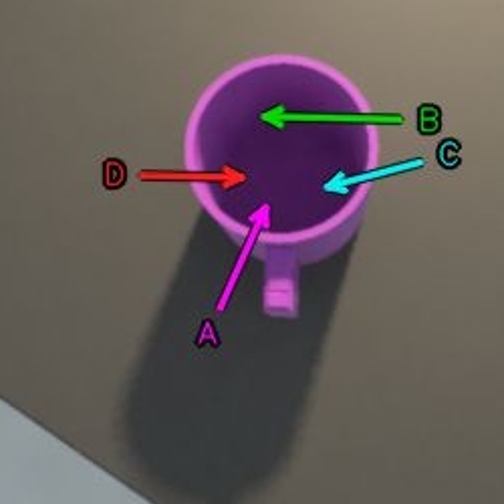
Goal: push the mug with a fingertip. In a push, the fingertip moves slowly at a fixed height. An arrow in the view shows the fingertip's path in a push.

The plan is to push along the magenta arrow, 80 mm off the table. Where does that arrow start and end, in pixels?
From [220, 308] to [265, 207]

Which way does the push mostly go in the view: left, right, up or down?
up

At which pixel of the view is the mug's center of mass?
[287, 185]

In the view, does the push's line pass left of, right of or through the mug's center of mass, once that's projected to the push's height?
Through it

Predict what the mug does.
It slides along with almost no turn.
